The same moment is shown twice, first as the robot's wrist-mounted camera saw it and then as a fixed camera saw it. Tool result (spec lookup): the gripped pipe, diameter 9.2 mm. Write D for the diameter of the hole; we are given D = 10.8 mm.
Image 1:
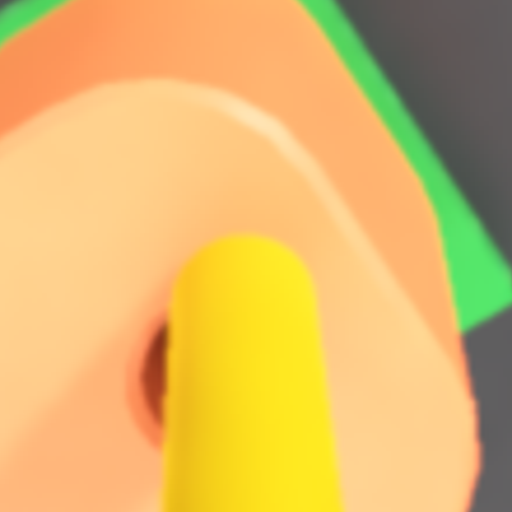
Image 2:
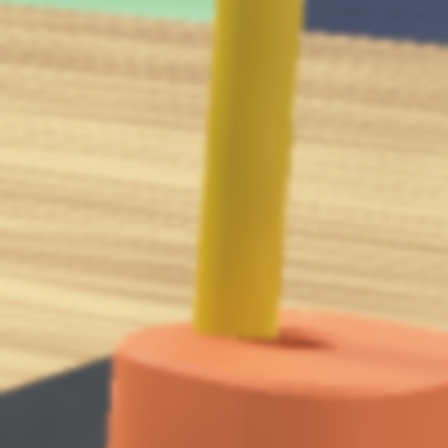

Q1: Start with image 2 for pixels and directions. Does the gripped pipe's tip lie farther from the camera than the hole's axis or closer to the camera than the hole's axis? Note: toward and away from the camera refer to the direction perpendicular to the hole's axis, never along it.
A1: closer
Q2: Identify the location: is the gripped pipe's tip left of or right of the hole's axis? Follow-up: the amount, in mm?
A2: left, 6.0 mm
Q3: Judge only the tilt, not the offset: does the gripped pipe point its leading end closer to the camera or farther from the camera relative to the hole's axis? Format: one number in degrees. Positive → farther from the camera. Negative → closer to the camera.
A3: -3
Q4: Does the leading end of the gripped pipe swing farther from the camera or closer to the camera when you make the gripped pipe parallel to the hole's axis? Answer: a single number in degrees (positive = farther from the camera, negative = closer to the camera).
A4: 3
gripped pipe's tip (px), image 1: [243, 302]
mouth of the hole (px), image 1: [222, 384]
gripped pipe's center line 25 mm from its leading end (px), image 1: [251, 484]
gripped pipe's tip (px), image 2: [234, 331]
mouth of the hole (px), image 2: [290, 338]
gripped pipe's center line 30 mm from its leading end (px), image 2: [255, 50]
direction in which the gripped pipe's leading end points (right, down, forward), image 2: [-0.06, 0.99, 0.16]
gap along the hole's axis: 0.4 mm
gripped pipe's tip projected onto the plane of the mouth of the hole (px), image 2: [234, 335]
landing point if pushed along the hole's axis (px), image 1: [243, 300]
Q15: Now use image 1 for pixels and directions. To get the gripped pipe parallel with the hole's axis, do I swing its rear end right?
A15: no
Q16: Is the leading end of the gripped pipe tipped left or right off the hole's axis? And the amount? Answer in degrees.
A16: left, 2°
